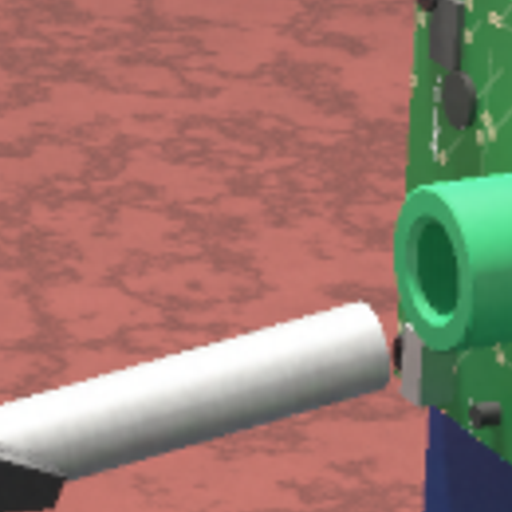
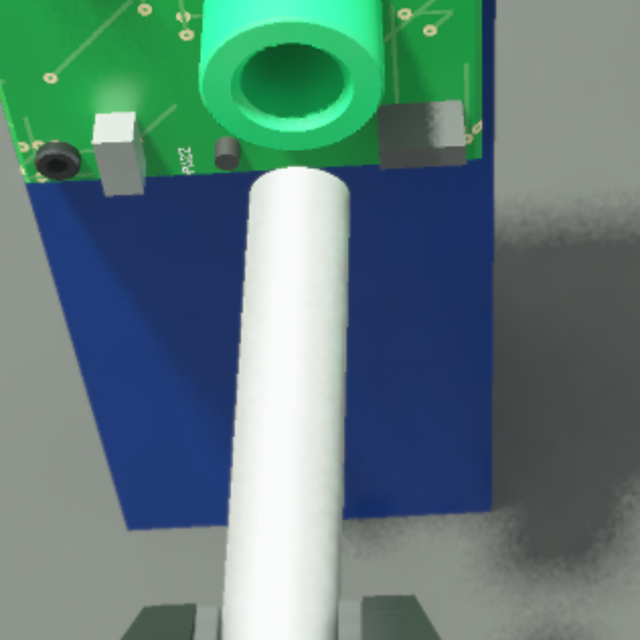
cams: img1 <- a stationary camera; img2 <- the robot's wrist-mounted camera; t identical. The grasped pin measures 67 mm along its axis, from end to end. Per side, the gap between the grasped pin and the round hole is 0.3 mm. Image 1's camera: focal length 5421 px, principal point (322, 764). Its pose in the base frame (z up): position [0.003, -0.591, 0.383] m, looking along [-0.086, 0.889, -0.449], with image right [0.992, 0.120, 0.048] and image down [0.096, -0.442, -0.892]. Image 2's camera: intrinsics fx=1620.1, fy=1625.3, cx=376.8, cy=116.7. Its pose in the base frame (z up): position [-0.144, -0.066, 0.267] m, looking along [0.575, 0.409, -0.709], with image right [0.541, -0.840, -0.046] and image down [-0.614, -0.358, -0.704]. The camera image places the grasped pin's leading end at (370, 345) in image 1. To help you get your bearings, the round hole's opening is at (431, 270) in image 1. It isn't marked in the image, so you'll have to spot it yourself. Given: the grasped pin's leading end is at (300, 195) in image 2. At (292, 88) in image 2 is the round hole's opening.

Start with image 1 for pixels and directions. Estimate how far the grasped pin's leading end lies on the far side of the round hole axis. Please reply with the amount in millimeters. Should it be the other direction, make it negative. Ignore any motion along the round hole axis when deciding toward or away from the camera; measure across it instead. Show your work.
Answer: Image 1: tip at (370, 345), round hole at (431, 270)
Image 2: tip at (300, 195), round hole at (292, 88)
Let g be the gap along the axis, d the offset away from image 1's camera, and s the offset downward in image 1
s ≈ 7.8 mm
In image 1 it looks 8.6 mm out along the axis: 0.88 g + 0.47 d = 8.6
In image 2 it looks 1.0 mm across the axis (right is positive): -0.87 d + 0.5 s = 1.0
Solving: g = 8.0 mm, d = 3.3 mm
Final answer: +3.3
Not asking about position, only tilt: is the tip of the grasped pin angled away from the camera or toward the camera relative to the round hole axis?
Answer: Toward
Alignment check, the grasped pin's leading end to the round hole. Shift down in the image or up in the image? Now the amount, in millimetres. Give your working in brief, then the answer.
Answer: Tip at (370, 345), round hole at (431, 270)
Gap along the axis ≈ 8.0 mm
Pushed straight in, it lands at (428, 336)
Its miss has a component of 65.3 px down in the image
Scale that way ≈ 8.34 px/mm
Offset = 65.3 / 8.34 = 7.8 mm
Final answer: 7.8 mm up
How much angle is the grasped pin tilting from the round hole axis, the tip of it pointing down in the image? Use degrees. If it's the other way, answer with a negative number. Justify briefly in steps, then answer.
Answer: Tip at (370, 345)
30 mm back along its center line: (142, 412)
If it were straight, that would be at (145, 381)
The difference has a component of 30.9 px down in the image
At about 8.51 px/mm, that's 30.9 / 8.51 = 3.6 mm
Its tail end leans asin(3.6 / 30) = 7° that way, so its tip points up in the image
Final answer: -7
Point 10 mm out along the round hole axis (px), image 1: (358, 281)
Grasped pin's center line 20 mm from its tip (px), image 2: (292, 360)
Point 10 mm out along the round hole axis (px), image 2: (291, 155)
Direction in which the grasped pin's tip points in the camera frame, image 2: [0.01, -0.81, 0.59]
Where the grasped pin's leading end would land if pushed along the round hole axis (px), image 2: (300, 142)
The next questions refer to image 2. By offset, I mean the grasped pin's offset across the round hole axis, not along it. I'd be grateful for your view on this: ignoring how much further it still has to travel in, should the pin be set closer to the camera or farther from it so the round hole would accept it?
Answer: closer
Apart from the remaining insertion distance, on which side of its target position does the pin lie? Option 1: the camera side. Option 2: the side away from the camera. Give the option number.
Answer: 2
